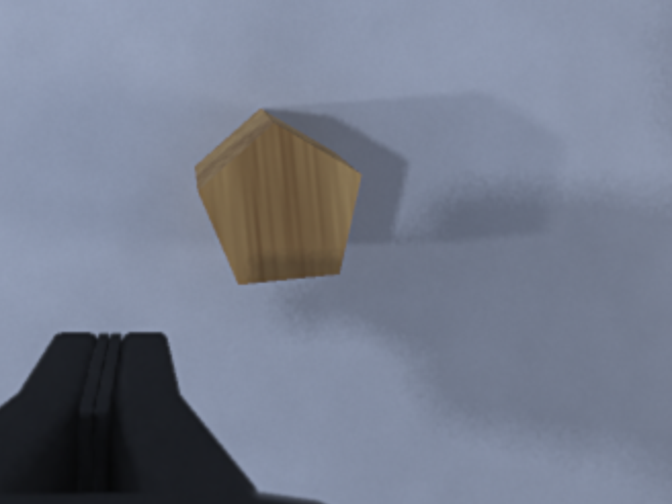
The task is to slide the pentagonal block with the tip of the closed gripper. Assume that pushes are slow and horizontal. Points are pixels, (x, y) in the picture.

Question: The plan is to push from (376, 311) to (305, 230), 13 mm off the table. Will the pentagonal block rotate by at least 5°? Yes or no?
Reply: No
